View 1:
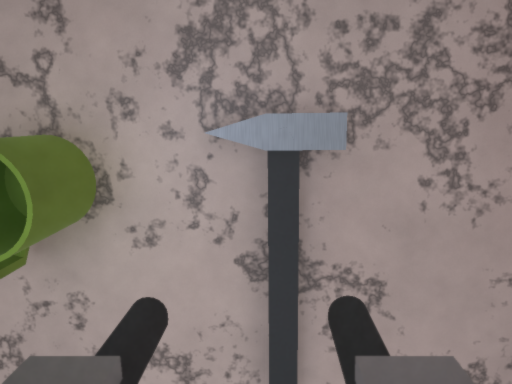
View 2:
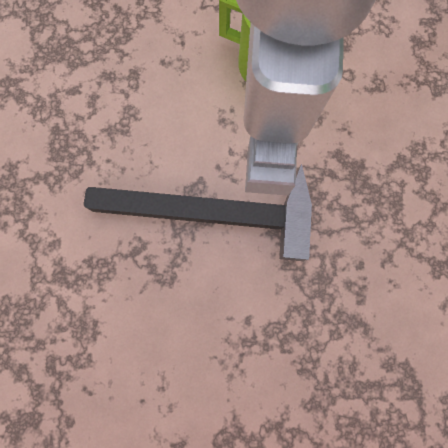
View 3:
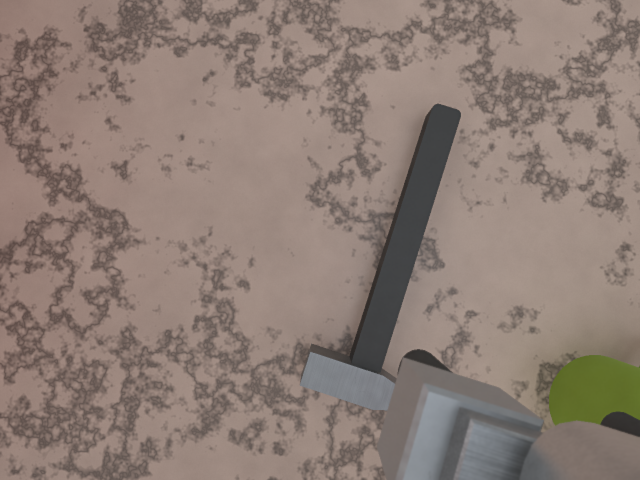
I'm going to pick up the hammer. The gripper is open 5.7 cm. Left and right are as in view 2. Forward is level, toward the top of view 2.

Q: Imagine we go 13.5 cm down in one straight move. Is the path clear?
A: Yes
